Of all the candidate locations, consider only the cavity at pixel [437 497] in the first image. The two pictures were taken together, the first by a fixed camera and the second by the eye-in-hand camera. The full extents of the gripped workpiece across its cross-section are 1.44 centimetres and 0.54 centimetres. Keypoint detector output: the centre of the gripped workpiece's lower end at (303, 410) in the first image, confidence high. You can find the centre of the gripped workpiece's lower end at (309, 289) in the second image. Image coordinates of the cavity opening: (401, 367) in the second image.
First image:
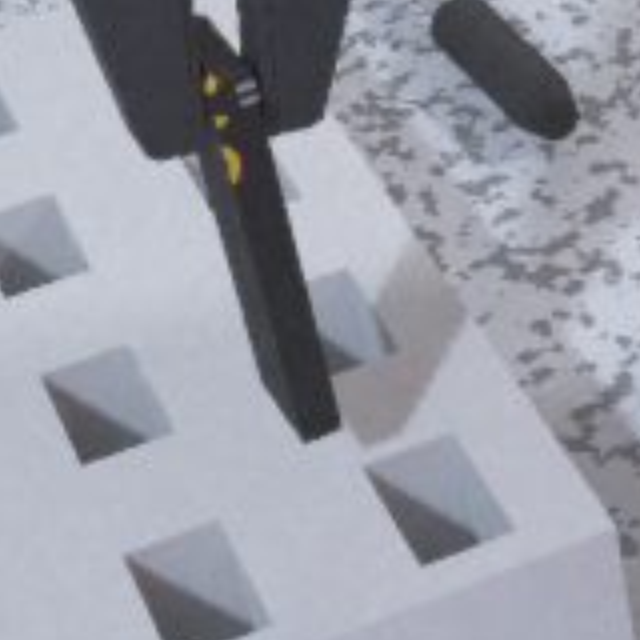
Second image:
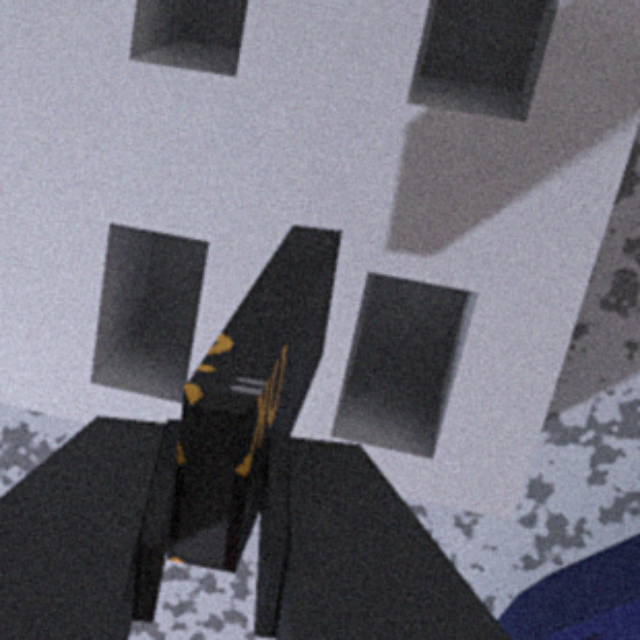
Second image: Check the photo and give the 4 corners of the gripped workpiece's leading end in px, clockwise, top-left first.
(301, 231), (334, 235), (317, 344), (286, 339)

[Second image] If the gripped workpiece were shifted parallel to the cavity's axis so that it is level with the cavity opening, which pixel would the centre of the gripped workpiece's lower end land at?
(323, 262)

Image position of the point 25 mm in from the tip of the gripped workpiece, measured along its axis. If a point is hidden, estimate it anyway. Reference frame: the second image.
(272, 360)

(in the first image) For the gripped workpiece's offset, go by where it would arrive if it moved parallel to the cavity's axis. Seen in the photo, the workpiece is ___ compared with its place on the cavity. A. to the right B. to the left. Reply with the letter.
B

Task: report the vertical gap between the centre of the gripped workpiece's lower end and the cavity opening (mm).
12.1

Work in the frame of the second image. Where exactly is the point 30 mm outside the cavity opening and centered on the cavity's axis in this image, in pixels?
(380, 464)

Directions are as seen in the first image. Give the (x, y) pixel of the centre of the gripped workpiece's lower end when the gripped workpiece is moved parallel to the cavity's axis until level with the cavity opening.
(322, 480)

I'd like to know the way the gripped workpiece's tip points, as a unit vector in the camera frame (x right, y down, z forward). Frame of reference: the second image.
[0.31, -0.42, 0.85]

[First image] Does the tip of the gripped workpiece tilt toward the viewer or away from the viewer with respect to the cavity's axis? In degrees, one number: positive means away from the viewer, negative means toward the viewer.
0.0

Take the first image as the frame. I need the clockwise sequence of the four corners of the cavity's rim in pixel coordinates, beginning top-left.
(361, 466), (453, 431), (516, 530), (420, 567)

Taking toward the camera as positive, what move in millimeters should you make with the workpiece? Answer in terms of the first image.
8.6 mm

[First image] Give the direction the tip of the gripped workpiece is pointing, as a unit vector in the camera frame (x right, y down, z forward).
[0.07, 0.70, 0.71]

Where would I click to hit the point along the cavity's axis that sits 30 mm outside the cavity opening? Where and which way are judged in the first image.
(396, 316)

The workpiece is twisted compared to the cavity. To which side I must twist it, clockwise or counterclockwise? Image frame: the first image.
Clockwise

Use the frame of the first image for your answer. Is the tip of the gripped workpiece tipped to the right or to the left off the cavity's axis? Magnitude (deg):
0.0 degrees

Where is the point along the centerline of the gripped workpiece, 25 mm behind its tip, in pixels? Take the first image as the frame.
(260, 253)
